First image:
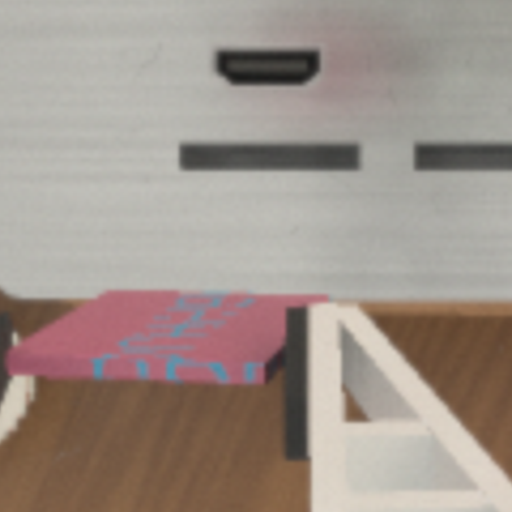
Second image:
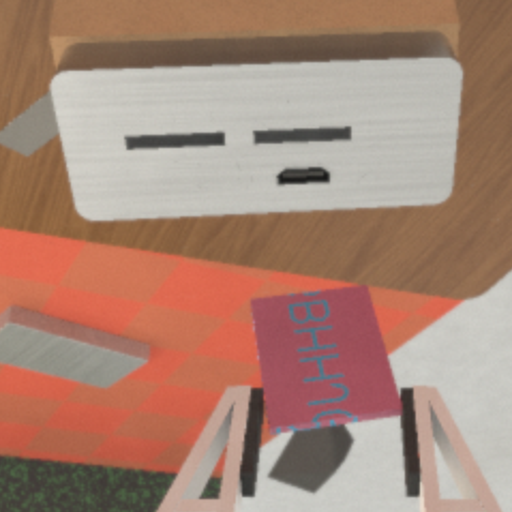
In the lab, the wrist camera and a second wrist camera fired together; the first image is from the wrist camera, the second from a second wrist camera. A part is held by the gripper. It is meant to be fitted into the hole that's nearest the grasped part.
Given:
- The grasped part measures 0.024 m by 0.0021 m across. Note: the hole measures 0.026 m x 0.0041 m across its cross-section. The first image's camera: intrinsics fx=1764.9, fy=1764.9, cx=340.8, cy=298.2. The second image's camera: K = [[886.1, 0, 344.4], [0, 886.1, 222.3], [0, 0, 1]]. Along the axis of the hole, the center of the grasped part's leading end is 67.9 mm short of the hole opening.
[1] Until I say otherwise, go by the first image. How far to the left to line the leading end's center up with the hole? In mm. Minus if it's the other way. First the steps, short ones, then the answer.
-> Leading end at (218, 301), hole at (270, 156)
Gap along the axis ≈ 67.9 mm
Pushed straight in, it lands at (284, 172)
Its miss has a component of 14.6 px to the right
Scale that way ≈ 6.96 px/mm
Offset = 14.6 / 6.96 = 2.1 mm
Final answer: 2.1
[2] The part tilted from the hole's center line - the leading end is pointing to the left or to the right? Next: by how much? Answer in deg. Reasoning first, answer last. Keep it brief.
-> Leading end at (218, 301)
30 mm back along its center line: (139, 363)
If it were straight, that would be at (172, 392)
The difference has a component of 32.3 px to the left
At about 11.04 px/mm, that's 32.3 / 11.04 = 2.9 mm
Its rear end leans asin(2.9 / 30) = 6° that way, so its leading end points to the right
Final answer: 6 deg right
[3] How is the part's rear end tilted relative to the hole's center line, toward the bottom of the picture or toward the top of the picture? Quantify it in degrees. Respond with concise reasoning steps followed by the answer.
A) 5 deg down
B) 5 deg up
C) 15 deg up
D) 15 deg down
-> Leading end at (218, 301)
30 mm back along its center line: (139, 363)
If it were straight, that would be at (172, 392)
The difference has a component of 27.5 px toward the top of the picture
At about 10.59 px/mm, that's 27.5 / 10.59 = 2.6 mm
Its rear end leans asin(2.6 / 30) = 5° that way, so its leading end points toward the bottom of the picture
Final answer: B
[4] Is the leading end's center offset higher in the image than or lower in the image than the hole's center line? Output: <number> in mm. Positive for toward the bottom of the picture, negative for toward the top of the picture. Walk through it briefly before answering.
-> Leading end at (218, 301), hole at (270, 156)
Gap along the axis ≈ 67.9 mm
Pushed straight in, it lands at (284, 172)
Its miss has a component of 14.9 px toward the bottom of the picture
Scale that way ≈ 6.88 px/mm
Offset = 14.9 / 6.88 = 2.2 mm
Final answer: 2.2
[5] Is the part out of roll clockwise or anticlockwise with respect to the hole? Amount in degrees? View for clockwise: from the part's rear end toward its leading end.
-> 0 deg
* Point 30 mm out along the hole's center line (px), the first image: (243, 203)
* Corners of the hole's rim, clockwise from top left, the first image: (179, 142), (361, 142), (361, 171), (180, 171)
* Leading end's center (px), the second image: (309, 294)
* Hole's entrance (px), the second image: (302, 135)
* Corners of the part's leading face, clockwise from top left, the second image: (250, 298), (366, 283), (366, 291), (250, 305)
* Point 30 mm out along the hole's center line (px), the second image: (308, 198)
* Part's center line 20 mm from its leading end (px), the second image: (325, 370)
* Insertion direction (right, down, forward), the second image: [-0.09, -0.58, 0.81]
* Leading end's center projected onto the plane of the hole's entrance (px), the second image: (294, 128)
